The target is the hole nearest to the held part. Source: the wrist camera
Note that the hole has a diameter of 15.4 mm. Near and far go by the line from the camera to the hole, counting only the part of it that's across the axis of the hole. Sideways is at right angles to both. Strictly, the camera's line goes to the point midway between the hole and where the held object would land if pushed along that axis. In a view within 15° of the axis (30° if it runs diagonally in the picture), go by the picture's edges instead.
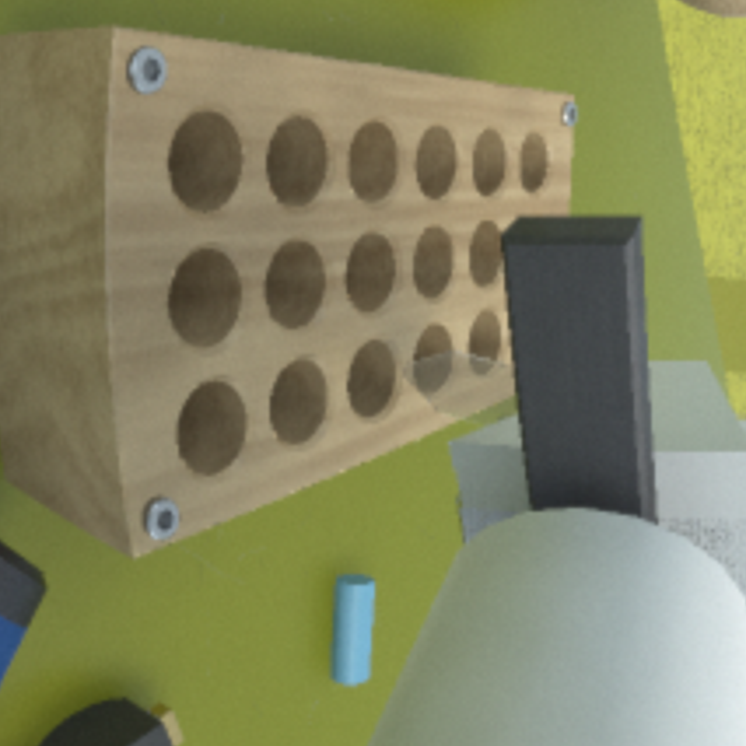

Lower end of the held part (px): (407, 370)
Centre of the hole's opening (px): (376, 379)
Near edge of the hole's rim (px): (352, 374)
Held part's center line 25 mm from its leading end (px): (509, 399)
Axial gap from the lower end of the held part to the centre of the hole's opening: 0.0036 m
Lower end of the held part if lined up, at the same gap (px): (391, 383)
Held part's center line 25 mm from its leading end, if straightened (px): (517, 392)
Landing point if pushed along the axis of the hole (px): (393, 367)
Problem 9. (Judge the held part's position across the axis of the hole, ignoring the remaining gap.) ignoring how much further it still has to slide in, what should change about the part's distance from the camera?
make it closer
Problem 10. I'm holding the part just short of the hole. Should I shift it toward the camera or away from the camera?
I should shift it toward the camera.
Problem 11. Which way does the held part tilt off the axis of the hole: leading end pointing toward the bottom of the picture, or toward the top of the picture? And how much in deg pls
Up, 3 deg
